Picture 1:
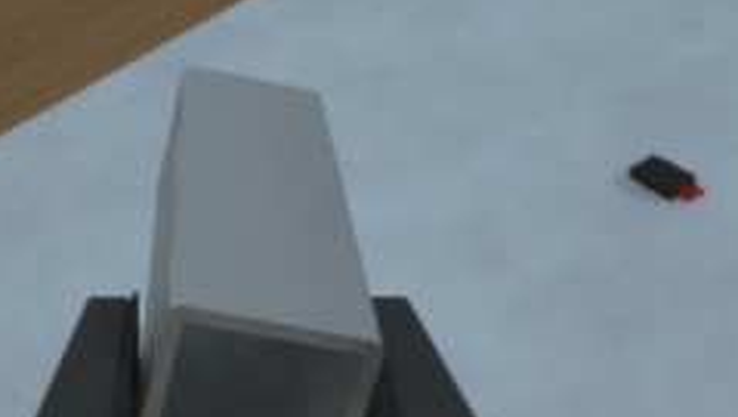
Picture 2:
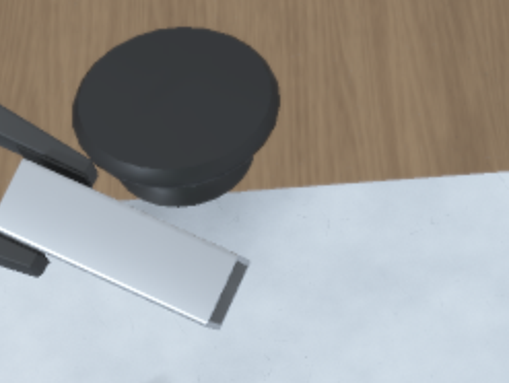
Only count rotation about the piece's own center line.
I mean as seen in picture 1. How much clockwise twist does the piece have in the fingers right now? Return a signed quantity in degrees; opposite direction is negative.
12
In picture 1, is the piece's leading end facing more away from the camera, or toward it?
away
